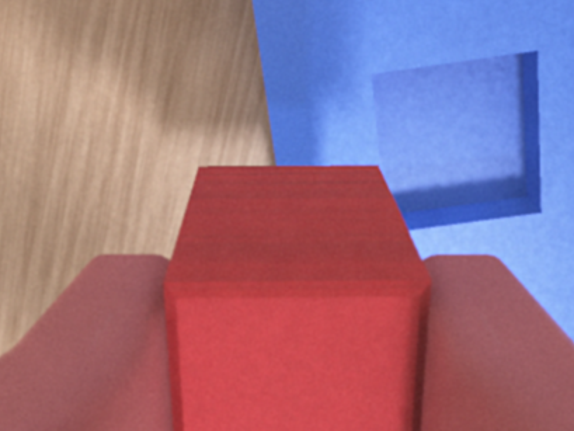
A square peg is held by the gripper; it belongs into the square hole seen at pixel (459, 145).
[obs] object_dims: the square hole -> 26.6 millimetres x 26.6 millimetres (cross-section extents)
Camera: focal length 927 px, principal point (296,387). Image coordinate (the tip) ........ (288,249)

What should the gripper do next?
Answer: Twist the square peg 8° counterclockwise, as seen from its rear end. Move the square peg 28.0 mm right and 7.1 mm up in the image. Then slide it straight in.

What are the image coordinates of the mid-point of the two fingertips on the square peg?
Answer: (296,359)

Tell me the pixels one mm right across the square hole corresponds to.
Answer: 6.0

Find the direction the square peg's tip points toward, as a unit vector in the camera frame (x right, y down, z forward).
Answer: [-0.03, -0.44, 0.90]

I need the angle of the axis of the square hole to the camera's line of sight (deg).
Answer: 15

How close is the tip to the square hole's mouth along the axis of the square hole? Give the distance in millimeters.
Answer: Hard to tell from nearly end-on: roughly 22 to 39 mm. A side view would settle it.

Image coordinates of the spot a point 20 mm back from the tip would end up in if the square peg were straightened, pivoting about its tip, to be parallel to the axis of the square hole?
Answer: (287,301)

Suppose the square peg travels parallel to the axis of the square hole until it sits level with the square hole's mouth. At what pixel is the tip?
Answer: (290,188)
